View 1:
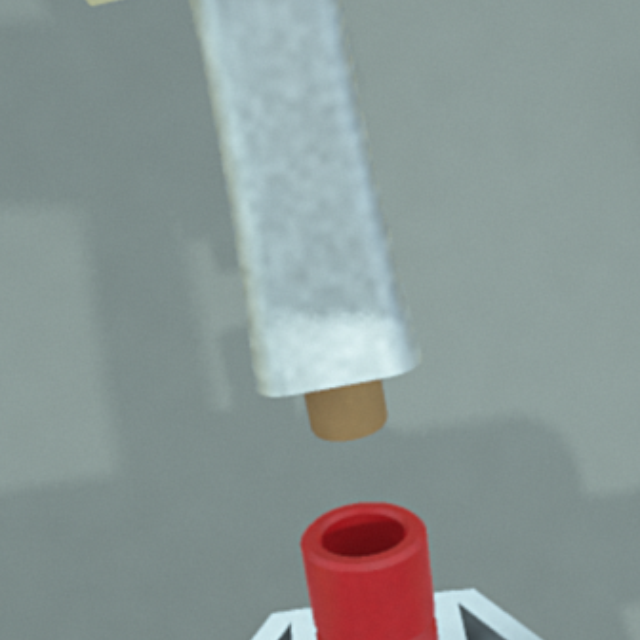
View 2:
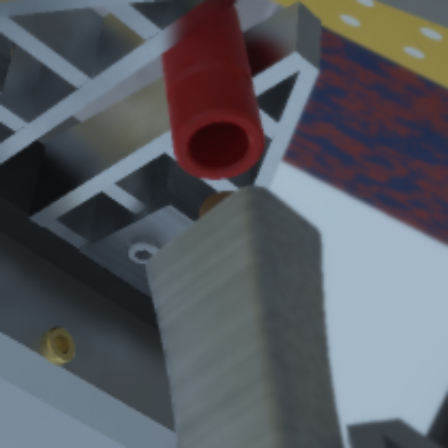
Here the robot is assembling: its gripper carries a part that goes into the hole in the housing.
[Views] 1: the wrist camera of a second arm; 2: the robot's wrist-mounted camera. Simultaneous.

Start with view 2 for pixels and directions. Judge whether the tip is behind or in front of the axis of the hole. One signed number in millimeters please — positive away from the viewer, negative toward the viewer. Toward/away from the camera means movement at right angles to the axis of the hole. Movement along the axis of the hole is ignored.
0
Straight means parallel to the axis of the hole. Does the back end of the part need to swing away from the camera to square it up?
Yes
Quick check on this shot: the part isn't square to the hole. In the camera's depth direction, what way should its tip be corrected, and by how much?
Toward the camera, 3°
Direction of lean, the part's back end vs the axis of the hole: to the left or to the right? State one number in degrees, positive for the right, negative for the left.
-1
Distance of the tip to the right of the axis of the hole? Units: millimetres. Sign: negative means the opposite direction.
0
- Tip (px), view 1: (349, 424)
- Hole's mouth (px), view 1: (362, 531)
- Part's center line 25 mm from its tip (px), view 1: (278, 60)
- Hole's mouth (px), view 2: (219, 147)
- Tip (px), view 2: (227, 211)
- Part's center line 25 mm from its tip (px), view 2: (254, 410)
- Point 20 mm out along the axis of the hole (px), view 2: (243, 289)
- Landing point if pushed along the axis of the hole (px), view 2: (217, 151)
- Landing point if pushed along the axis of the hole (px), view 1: (365, 534)
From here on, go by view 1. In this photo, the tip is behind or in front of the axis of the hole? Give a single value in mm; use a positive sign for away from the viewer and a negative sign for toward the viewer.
-1
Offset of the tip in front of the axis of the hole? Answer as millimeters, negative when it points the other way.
1
